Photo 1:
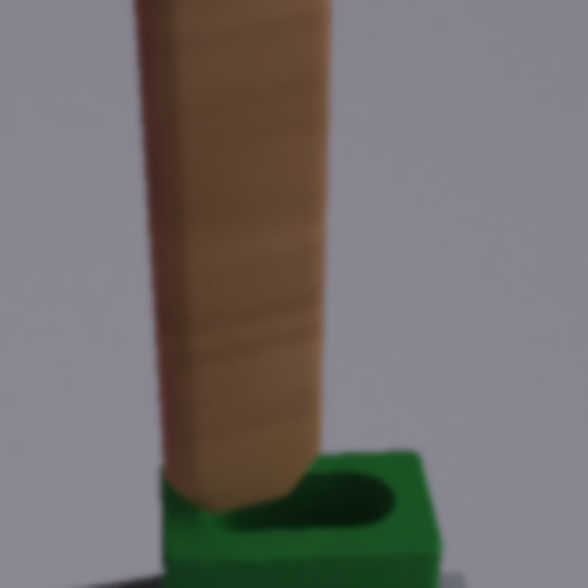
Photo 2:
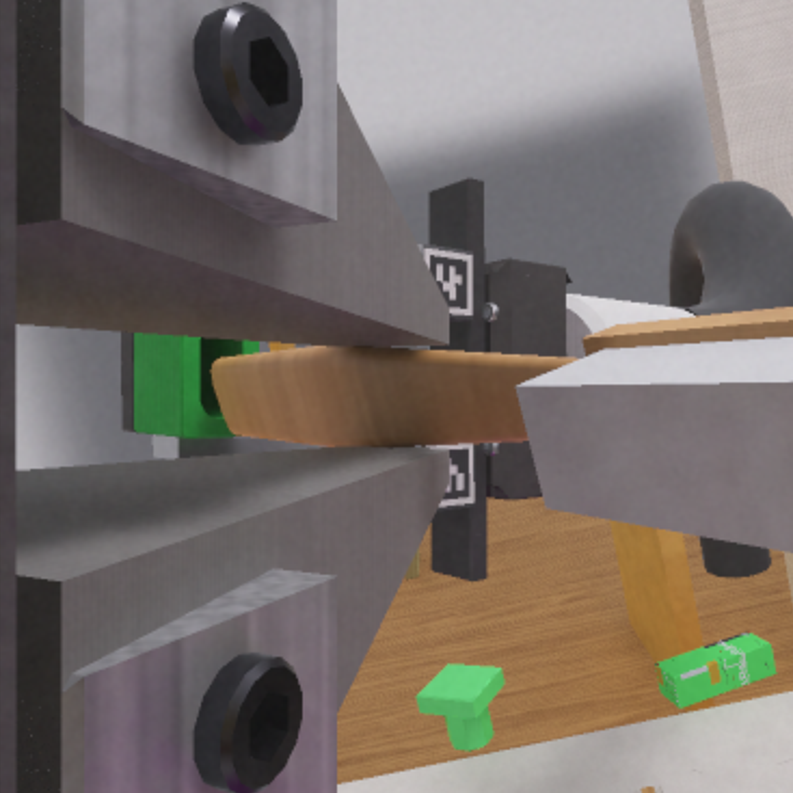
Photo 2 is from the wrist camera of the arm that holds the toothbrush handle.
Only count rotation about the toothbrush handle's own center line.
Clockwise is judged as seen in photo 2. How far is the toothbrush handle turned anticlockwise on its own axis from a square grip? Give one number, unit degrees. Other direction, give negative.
18.0
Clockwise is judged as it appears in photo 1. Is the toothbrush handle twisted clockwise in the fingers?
No
